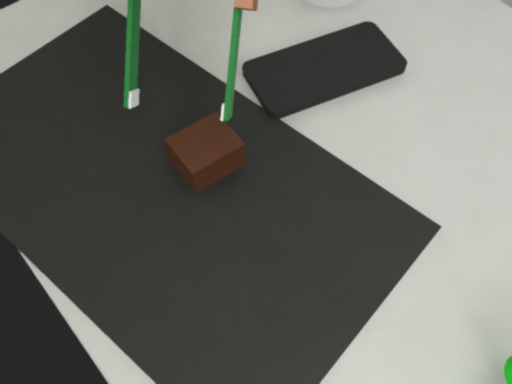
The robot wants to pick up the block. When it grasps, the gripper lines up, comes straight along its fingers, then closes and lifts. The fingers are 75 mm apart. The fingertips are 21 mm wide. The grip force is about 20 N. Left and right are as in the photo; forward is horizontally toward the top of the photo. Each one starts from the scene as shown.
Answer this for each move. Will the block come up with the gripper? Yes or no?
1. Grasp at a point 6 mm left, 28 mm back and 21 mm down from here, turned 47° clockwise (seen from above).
No
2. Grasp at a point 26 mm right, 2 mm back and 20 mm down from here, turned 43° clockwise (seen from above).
No
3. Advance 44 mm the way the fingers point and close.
No
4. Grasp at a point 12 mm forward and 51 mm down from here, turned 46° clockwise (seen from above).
No
